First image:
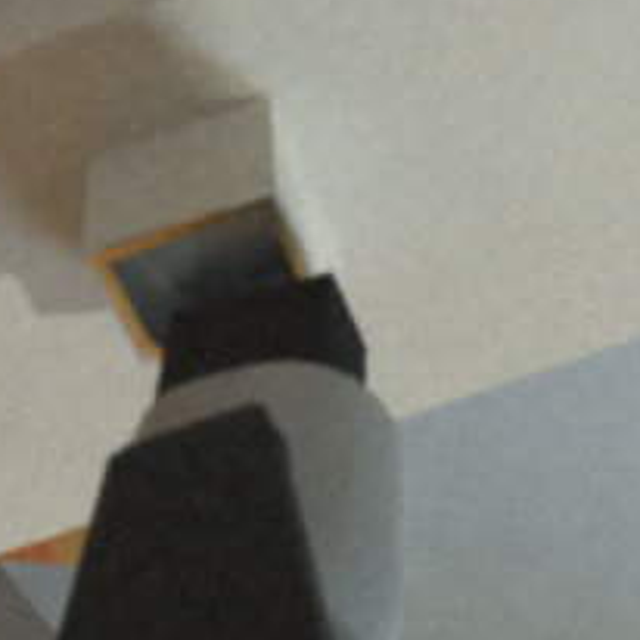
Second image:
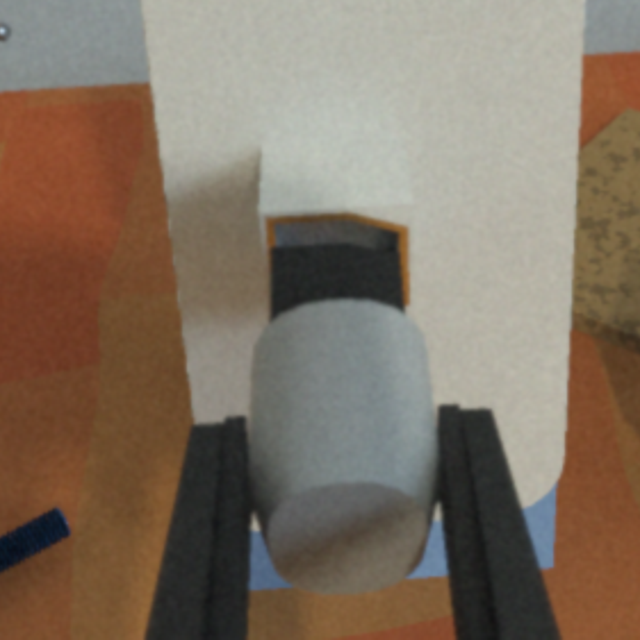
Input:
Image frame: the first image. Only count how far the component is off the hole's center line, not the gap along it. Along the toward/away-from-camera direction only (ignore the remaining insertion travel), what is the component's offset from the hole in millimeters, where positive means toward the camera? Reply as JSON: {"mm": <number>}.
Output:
{"mm": 2.1}
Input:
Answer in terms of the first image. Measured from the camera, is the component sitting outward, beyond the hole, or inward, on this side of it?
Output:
Inward
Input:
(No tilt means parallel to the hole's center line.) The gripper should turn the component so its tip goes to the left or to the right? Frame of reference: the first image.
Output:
So the tip goes to the left.
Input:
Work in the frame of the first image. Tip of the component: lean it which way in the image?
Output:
Left
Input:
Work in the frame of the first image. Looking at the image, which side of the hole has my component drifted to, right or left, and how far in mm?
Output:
Right, 5.1 mm
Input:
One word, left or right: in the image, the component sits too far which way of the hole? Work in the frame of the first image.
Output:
right
